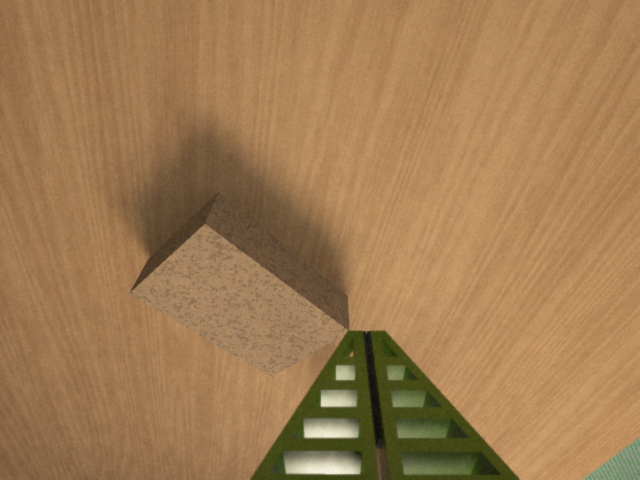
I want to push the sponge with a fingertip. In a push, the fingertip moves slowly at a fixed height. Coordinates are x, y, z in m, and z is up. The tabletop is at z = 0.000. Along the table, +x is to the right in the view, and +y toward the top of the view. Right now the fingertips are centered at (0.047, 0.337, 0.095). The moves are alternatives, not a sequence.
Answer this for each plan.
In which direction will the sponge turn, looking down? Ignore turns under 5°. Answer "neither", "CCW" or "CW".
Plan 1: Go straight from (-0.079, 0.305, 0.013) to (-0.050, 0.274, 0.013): CCW
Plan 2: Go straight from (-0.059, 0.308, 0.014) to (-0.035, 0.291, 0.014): neither
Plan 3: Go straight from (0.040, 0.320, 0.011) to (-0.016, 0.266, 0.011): CCW
